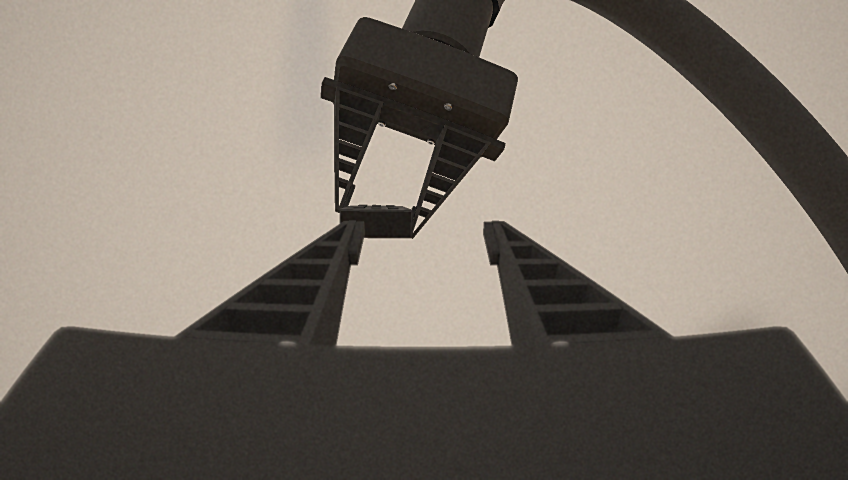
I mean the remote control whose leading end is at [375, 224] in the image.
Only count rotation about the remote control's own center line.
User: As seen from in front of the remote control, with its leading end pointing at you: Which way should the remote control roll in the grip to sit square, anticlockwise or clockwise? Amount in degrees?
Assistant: clockwise, 19°
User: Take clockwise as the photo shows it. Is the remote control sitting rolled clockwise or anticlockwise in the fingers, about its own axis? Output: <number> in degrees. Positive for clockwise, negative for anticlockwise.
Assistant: -19
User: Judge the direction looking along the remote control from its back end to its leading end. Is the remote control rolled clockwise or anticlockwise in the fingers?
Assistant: clockwise
